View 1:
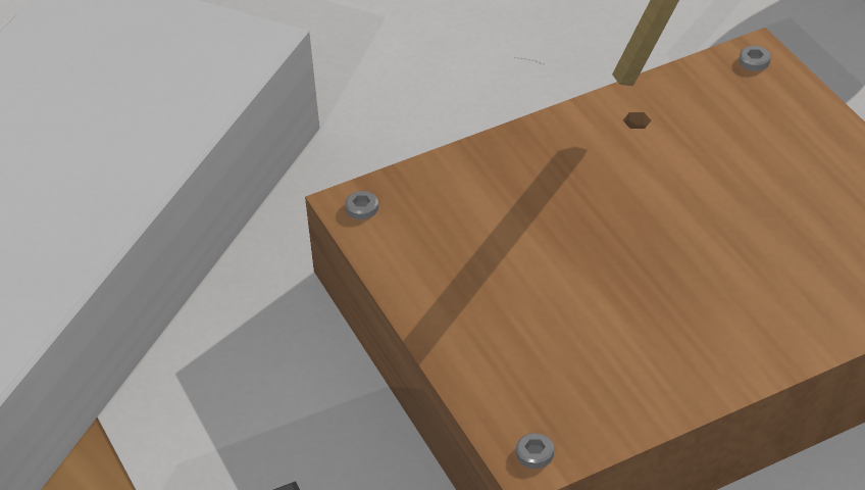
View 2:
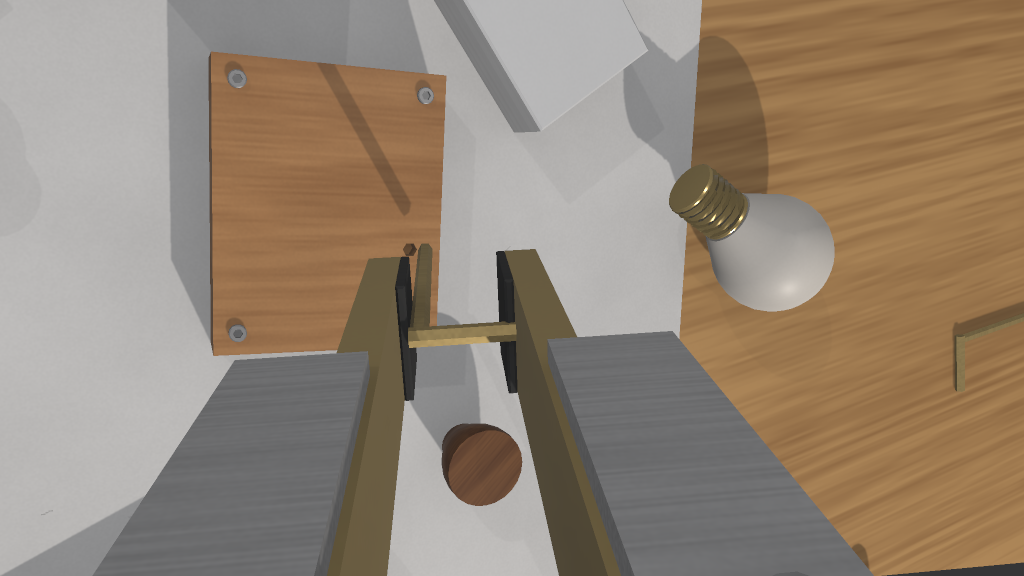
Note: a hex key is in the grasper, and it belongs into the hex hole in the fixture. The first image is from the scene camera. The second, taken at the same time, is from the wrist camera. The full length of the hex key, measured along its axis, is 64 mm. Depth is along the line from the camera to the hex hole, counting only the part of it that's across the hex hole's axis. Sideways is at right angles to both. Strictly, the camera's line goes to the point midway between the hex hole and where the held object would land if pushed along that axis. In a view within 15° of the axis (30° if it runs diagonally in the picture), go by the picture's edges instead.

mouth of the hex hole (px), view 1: x=637, y=120
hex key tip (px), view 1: x=624, y=76
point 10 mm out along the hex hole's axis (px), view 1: x=640, y=61
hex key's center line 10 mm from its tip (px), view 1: x=649, y=29
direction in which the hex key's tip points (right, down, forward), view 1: [-0.23, 0.52, 0.82]
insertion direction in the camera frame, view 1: [0.04, 0.70, 0.71]
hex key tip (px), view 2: x=425, y=249
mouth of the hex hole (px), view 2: x=409, y=249
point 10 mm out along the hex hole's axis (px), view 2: x=421, y=254
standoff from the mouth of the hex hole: 6.2 mm
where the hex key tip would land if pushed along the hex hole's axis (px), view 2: x=418, y=246
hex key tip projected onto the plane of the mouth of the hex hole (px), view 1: x=622, y=112

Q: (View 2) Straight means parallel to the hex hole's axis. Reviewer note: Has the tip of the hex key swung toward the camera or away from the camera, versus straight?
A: The tip has swung 14° away from the camera.

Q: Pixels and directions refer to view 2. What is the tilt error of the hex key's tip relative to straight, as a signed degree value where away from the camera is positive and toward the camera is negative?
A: +14°

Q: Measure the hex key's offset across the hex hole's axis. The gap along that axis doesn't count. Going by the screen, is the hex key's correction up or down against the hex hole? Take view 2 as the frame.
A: The correction is down on the screen.

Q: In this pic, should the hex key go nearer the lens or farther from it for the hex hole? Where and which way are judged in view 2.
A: Nearer

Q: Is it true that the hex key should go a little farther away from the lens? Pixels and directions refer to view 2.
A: No

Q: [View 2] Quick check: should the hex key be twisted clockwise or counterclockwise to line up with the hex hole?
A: clockwise

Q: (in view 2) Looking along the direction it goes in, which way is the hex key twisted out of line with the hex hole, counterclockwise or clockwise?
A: It's twisted 7° counterclockwise out of line.
